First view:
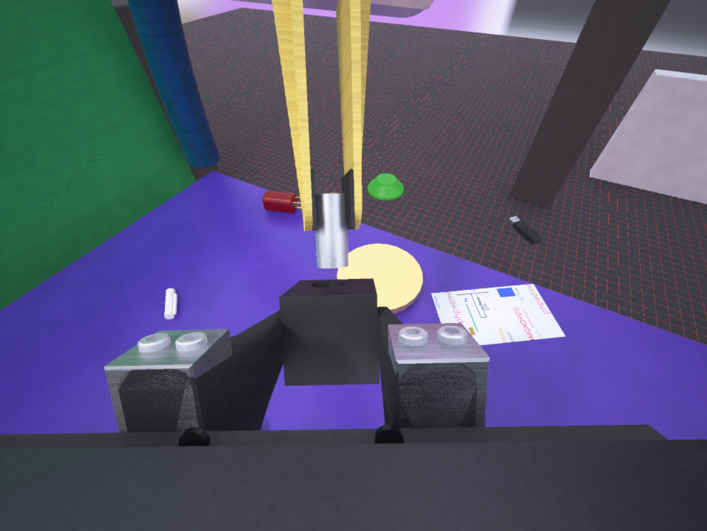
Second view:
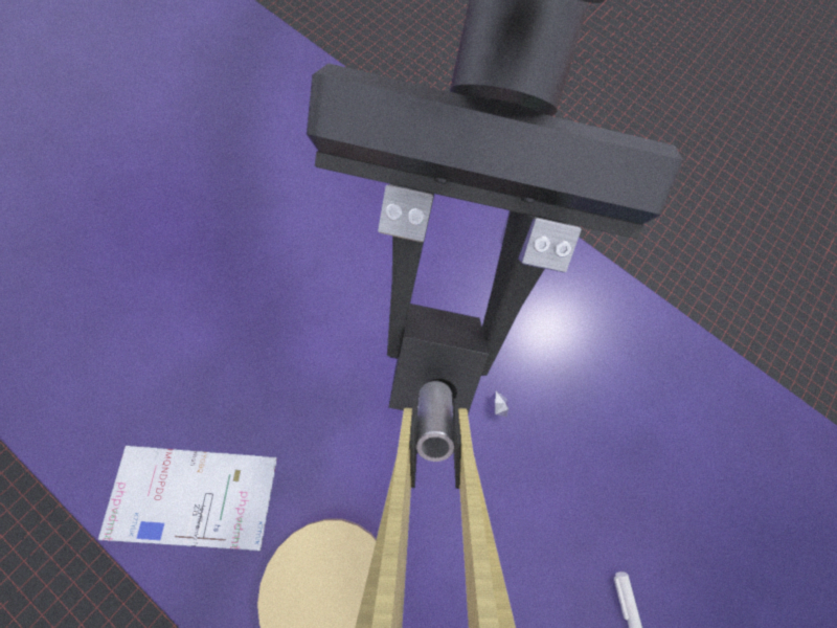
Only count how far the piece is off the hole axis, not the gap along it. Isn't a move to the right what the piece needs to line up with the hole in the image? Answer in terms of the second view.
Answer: Yes
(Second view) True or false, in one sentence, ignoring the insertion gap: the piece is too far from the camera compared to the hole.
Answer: False, it is not too far from the camera.
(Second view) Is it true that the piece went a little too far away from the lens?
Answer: No
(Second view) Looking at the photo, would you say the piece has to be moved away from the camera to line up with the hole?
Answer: Yes
